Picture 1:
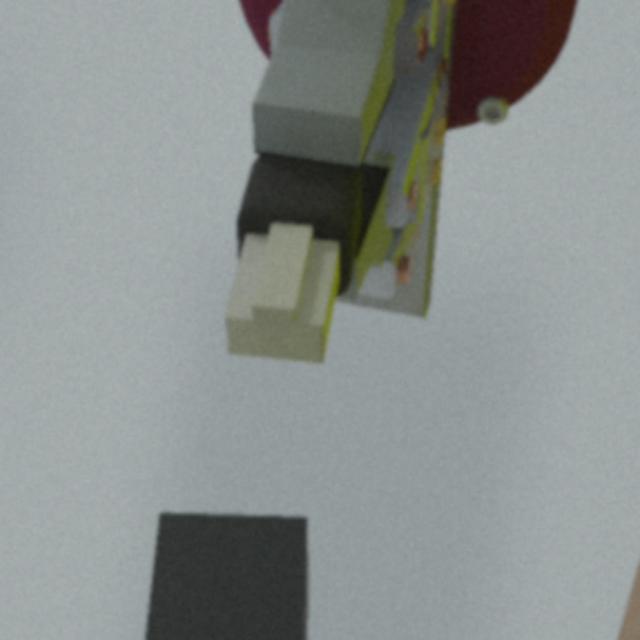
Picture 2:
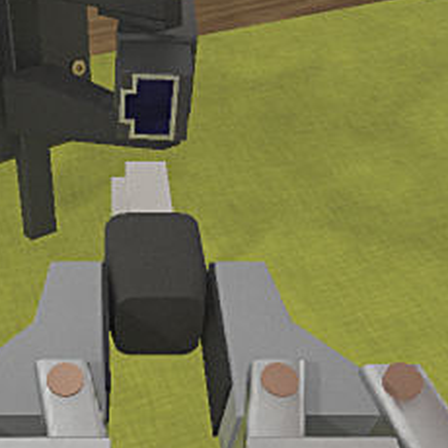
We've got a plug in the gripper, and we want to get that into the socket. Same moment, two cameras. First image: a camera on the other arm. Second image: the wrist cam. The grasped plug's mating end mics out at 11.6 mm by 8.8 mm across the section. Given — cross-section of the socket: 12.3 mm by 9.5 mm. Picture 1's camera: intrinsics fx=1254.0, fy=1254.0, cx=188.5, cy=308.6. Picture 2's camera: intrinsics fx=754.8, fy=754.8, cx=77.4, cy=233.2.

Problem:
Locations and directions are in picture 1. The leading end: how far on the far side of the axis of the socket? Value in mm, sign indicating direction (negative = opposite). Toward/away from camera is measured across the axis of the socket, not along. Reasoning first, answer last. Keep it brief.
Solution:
Picture 1: leading end at (274, 341), socket at (237, 547)
Picture 2: leading end at (143, 187), socket at (153, 107)
Let g be the gap along the axis, d the offset away from picture 1's camera, and s the offset to the right in picture 1
s ≈ 2.7 mm
In picture 1 it looks 24.2 mm out along the axis: 0.87 g - 0.49 d + 0.01 s = 24.2
In picture 2 it looks -1.5 mm across the axis (right is positive): 1.0 d + 0.03 s = -1.5
Solving: g = 26.9 mm, d = -1.6 mm
So: -1.6
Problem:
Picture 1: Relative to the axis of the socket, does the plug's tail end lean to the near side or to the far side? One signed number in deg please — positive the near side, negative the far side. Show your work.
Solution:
Leading end at (274, 341)
30 mm back along its center line: (310, 182)
If it were straight, that would be at (283, 165)
The difference has a component of 13.3 px to the far side
At about 5.45 px/mm, that's 13.3 / 5.45 = 2.4 mm
Its tail end leans asin(2.4 / 30) = 5° that way, so its leading end points to the near side
So: -5
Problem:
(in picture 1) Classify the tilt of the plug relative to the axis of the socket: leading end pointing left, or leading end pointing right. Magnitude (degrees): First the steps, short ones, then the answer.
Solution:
Leading end at (274, 341)
30 mm back along its center line: (310, 182)
If it were straight, that would be at (283, 165)
The difference has a component of 27.8 px right
At about 7.5 px/mm, that's 27.8 / 7.5 = 3.7 mm
Its tail end leans asin(3.7 / 30) = 7° that way, so its leading end points left
So: left, 7°
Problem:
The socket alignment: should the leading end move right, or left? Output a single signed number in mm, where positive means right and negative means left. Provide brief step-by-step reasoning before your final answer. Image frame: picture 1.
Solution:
Leading end at (274, 341), socket at (237, 547)
Gap along the axis ≈ 26.9 mm
Pushed straight in, it lands at (263, 542)
Its miss has a component of 25.9 px right
Scale that way ≈ 9.58 px/mm
Offset = 25.9 / 9.58 = 2.7 mm
So: -2.7
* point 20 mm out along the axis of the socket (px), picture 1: (247, 394)
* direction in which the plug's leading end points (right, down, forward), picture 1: [-0.21, 0.69, -0.69]
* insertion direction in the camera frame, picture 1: [-0.09, 0.76, -0.64]
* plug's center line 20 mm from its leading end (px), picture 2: (152, 267)
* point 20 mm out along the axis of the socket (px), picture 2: (152, 155)
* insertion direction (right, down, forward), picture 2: [0.09, -0.56, 0.82]
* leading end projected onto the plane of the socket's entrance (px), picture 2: (146, 120)
